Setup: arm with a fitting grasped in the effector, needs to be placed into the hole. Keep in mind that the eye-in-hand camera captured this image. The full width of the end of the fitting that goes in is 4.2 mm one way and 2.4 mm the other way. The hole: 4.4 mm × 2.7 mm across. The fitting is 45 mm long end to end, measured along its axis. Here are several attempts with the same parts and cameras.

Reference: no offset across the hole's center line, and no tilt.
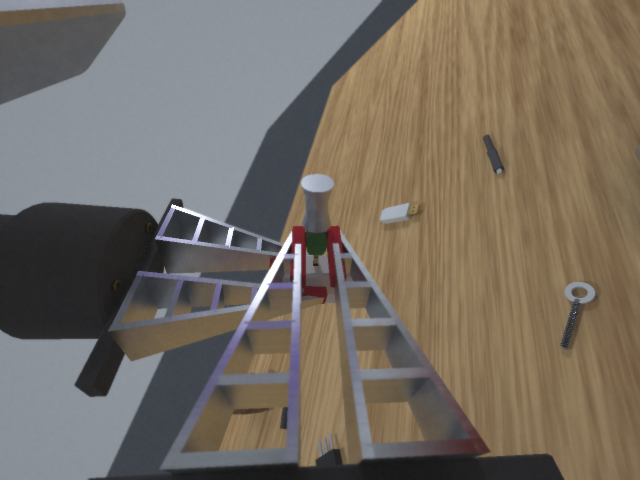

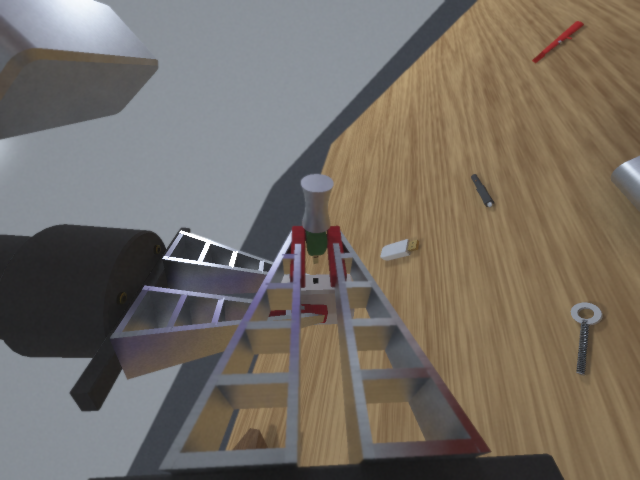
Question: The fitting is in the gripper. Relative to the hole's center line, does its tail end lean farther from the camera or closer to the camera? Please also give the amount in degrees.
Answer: 11° closer

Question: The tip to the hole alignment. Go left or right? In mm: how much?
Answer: 0.1 mm right

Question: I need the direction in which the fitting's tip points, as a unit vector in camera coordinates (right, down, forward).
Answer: [-0.03, 0.72, 0.70]

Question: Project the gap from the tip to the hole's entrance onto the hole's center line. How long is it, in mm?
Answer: 11.3 mm

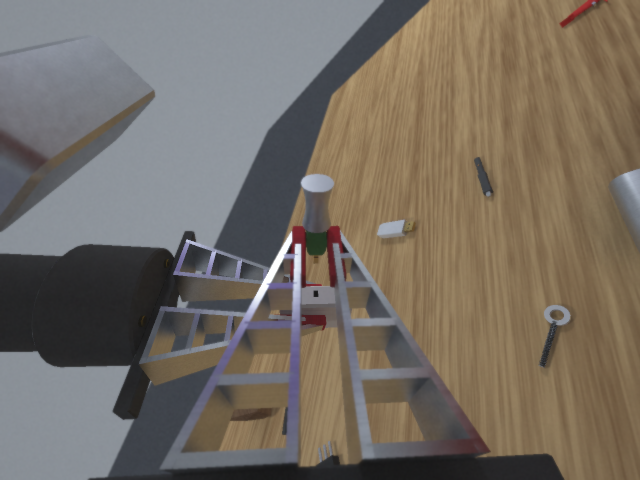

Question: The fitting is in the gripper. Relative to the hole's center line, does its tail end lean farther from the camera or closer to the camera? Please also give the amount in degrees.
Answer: 0°

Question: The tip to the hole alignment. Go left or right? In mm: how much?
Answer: 0.6 mm right

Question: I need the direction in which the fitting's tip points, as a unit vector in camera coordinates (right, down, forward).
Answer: [-0.03, 0.72, 0.70]

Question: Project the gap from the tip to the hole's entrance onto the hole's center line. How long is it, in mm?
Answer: 25.8 mm
